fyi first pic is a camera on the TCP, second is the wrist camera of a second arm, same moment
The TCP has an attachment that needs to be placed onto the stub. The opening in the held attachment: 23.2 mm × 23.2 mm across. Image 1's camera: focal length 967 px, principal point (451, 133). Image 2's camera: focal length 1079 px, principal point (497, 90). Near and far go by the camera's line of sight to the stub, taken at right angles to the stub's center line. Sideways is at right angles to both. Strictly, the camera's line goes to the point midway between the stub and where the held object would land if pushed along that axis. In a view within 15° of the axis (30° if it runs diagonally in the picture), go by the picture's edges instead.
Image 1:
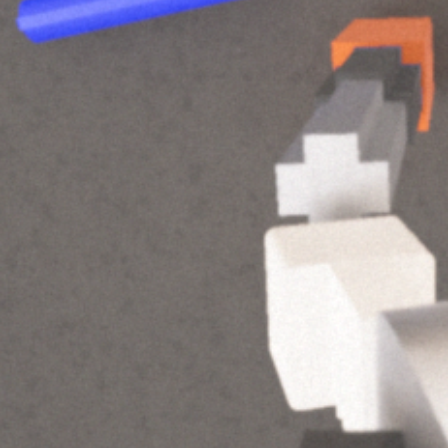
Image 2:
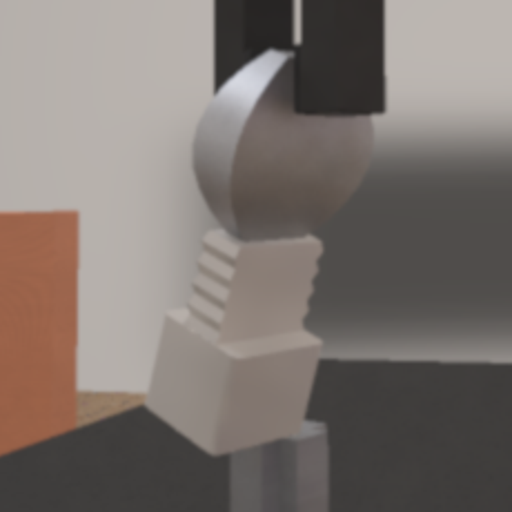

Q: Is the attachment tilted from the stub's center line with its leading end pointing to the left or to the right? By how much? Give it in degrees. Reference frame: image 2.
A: 13° left

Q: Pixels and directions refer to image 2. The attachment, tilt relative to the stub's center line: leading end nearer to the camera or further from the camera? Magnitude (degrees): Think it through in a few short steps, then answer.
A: If it were straight, the attachment would be seen about 79° from end-on
It's seen about 64° from end-on
Its back end leans 79 - 64 = 15° nearer to the camera, so its leading end points further from the camera
So: 15° further

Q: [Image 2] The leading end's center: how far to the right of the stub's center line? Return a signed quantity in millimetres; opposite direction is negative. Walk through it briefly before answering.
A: Leading end at (223, 418), stub at (279, 430)
Gap along the axis ≈ 6.4 mm
Pushed straight on, it lands at (223, 446)
Its miss has a component of 56.3 px to the left
Scale that way ≈ 4.2 px/mm
Offset = 56.3 / 4.2 = 13.4 mm
So: -13.4

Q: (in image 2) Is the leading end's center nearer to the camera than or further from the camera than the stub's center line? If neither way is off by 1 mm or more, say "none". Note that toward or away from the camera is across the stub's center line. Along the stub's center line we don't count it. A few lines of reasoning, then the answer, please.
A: Image 2: leading end at (223, 418), stub at (279, 430)
Image 1: leading end at (335, 285), stub at (333, 188)
Let g be the gap along the axis, d the offset away from image 2's camera, and s the offset to the right in image 2
s ≈ -13.4 mm
In image 2 it looks 3.5 mm out along the axis: 0.98 g + 0.21 d = 3.5
In image 1 it looks 8.7 mm across the axis (right is positive): -0.96 d + 0.28 s = 8.7
Solving: g = 6.4 mm, d = -13.0 mm
So: Nearer
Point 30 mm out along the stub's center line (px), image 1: (311, 236)
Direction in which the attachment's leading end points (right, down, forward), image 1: [-0.32, -0.21, 0.92]
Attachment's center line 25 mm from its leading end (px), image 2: (246, 320)
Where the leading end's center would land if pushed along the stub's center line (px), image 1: (339, 273)
